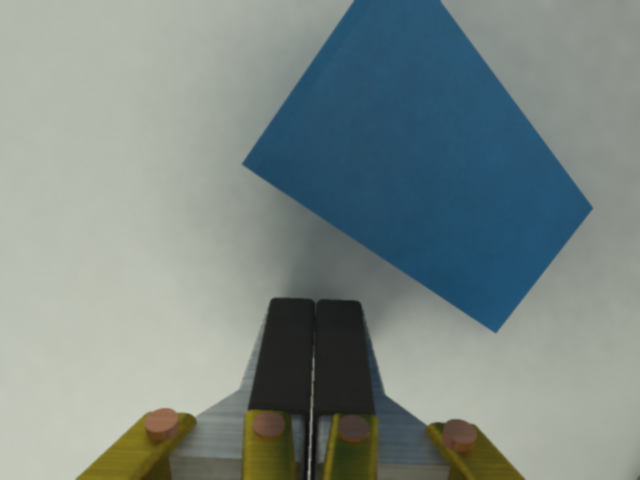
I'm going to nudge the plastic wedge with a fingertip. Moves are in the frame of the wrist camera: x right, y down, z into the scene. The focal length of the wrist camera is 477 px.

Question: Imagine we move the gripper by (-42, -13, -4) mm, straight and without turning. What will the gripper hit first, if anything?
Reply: Nothing

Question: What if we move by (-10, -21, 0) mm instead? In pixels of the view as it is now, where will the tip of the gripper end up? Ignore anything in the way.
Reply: (268, 241)
